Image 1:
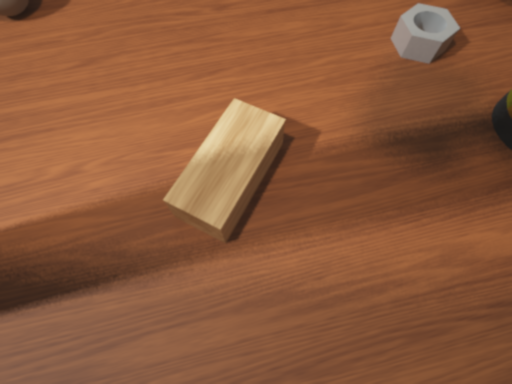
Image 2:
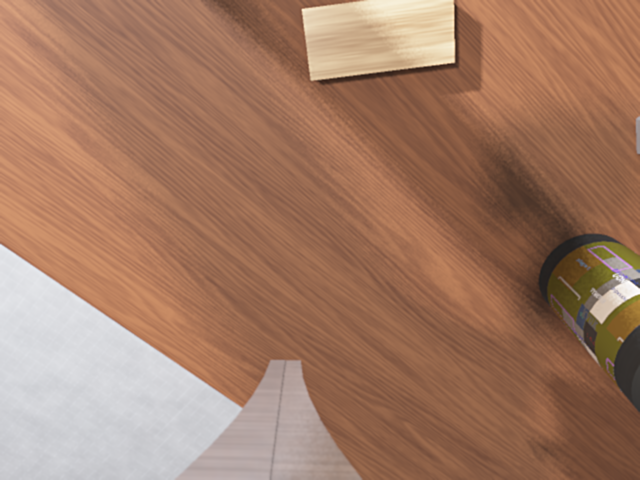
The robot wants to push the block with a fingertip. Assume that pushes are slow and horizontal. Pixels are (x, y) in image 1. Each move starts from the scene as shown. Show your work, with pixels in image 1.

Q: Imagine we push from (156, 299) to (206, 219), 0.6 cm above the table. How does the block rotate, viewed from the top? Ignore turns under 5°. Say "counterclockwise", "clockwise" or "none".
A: Center of mass: (230, 168)
Looking along the push, its line passes 0.2 cm right of the center of mass.
That leaves almost no lever to turn it.
Answer: none

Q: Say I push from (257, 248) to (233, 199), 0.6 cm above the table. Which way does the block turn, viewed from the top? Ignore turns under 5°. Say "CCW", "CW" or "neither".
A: Center of mass: (230, 168)
Looking along the push, its line passes 0.6 cm left of the center of mass.
Pushing on the left turns it clockwise.
Answer: CW
